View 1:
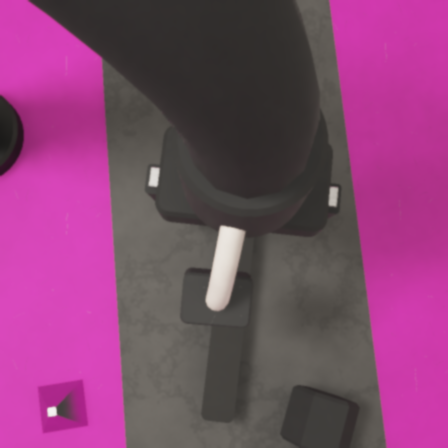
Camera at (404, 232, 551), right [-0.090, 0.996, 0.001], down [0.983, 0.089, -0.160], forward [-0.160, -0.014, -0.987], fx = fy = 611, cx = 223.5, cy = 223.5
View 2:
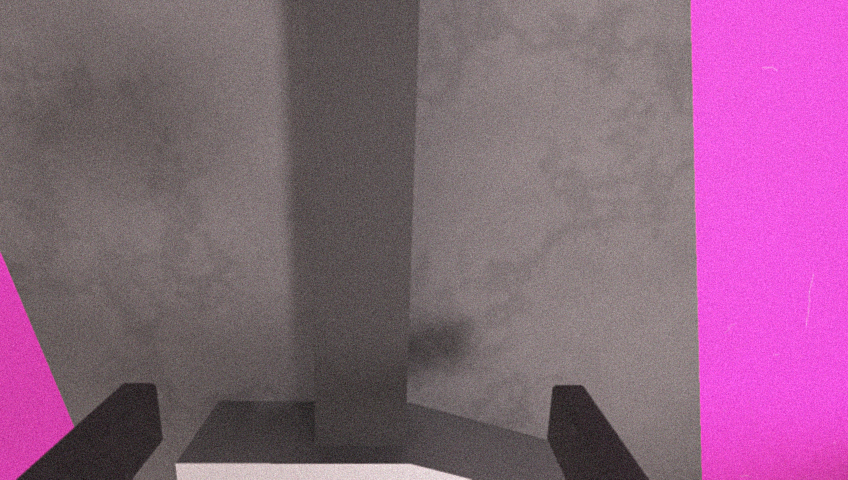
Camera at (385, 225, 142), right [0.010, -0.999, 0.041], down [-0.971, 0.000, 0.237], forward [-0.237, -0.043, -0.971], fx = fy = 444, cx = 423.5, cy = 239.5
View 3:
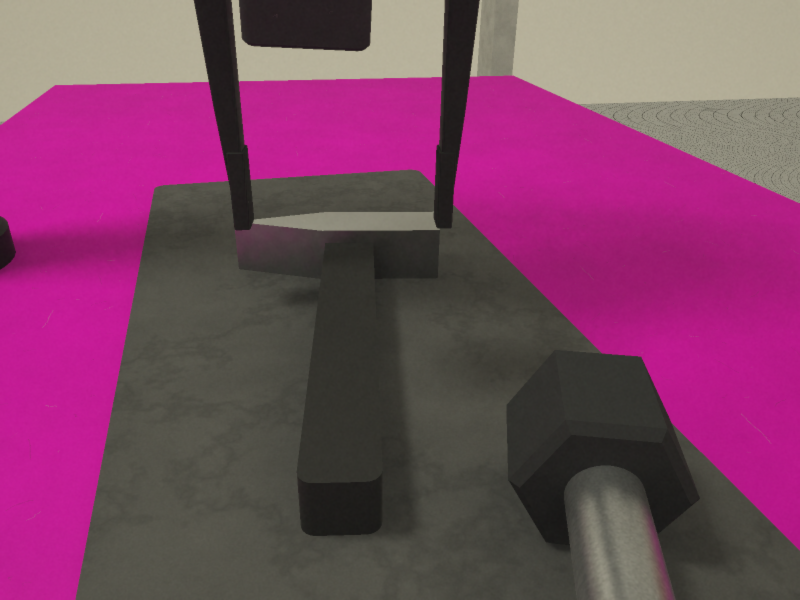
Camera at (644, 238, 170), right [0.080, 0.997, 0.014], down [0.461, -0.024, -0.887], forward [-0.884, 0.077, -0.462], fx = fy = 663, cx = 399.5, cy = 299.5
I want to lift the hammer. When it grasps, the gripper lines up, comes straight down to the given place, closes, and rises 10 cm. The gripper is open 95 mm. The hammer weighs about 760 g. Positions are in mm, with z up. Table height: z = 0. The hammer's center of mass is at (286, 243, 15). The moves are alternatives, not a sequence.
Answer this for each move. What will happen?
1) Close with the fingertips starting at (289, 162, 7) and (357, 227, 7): A finger hits the hammer on the way in.
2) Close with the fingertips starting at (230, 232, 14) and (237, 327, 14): The fingers miss it, and close on air.
